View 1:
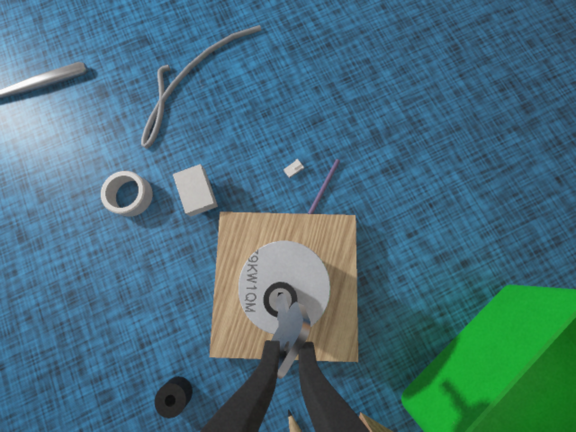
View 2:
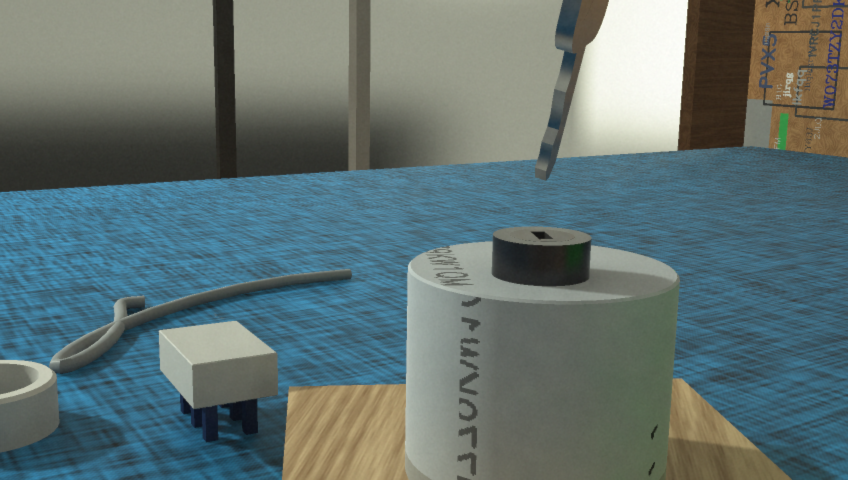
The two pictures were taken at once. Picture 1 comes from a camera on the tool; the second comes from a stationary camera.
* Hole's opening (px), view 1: [280, 299]
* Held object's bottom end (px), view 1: [279, 298]
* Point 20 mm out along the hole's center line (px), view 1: [278, 303]
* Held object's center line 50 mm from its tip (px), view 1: [290, 347]
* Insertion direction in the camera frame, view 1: [0.01, 0.19, 0.98]
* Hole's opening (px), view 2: [541, 235]
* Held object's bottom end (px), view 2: [541, 177]
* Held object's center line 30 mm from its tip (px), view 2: [576, 42]
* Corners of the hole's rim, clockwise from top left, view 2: [530, 231], [544, 231], [553, 239], [539, 239]
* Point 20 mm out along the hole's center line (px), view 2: [545, 142]
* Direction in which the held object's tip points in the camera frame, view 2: [-0.18, 0.88, 0.44]
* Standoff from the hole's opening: 12.3 mm
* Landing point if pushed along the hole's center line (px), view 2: [539, 233]
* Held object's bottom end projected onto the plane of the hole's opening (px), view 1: [280, 296]
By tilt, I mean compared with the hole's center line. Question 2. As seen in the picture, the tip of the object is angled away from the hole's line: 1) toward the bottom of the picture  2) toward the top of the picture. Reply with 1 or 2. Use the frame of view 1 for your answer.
2
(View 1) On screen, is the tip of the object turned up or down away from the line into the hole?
up
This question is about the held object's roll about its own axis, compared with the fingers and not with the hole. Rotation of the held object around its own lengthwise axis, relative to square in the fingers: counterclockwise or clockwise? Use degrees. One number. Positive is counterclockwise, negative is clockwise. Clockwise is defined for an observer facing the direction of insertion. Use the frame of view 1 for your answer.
-29
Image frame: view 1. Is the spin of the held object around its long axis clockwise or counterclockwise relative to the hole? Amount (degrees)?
Clockwise, 28°
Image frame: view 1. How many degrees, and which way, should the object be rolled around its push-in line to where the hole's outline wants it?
28° counterclockwise.
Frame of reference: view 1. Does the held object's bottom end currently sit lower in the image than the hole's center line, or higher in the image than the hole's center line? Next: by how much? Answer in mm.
Higher, 2.1 mm
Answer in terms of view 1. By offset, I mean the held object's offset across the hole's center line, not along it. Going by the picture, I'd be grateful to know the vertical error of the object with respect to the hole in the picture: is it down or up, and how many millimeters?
Up, 2.1 mm
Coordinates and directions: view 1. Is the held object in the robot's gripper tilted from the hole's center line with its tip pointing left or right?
Left
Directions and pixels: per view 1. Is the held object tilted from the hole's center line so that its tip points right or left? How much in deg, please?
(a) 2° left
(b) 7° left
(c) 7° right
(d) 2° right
b
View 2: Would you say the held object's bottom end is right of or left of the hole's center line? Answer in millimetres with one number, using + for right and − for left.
-0.5
